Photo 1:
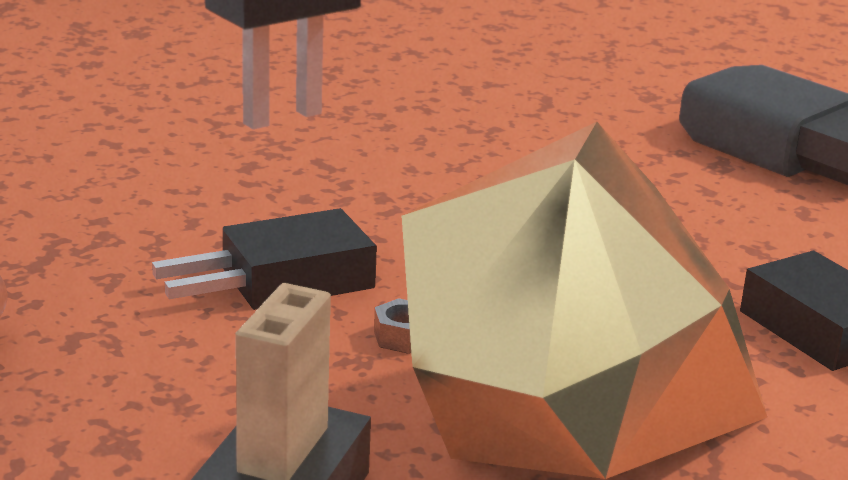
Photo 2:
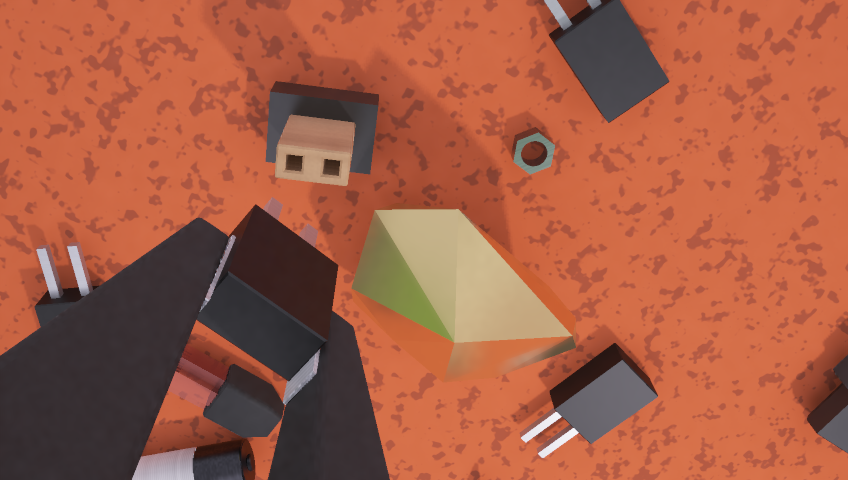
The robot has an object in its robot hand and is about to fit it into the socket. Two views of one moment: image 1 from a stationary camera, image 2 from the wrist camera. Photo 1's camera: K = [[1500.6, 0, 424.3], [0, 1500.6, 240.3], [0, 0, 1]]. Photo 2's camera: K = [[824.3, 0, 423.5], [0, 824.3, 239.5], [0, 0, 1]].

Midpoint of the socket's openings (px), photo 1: (284, 311)
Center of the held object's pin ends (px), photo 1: (282, 118)
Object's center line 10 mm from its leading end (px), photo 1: (283, 44)
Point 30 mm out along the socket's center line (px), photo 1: (285, 107)
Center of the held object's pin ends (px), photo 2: (291, 218)
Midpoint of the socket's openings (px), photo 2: (312, 165)
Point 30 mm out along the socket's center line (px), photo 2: (297, 221)
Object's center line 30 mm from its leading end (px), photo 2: (268, 298)
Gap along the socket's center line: 29 mm
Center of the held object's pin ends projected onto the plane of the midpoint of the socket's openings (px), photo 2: (307, 165)
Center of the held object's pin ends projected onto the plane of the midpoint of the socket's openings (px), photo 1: (281, 315)
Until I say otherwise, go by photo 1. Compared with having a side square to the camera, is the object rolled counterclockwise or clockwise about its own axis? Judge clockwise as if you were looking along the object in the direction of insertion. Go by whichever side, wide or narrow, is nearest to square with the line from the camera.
Counterclockwise
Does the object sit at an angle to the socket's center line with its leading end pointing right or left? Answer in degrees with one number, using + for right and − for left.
0
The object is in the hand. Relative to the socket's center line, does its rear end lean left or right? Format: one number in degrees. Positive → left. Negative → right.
0
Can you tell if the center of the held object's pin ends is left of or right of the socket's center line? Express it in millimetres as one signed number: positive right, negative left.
0
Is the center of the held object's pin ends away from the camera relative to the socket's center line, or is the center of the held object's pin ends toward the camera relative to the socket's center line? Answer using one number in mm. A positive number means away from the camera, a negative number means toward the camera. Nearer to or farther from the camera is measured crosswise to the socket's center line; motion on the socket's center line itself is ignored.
-1
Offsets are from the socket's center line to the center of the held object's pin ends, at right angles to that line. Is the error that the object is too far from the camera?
No
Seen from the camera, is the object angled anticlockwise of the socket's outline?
No
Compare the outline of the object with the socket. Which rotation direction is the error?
Clockwise
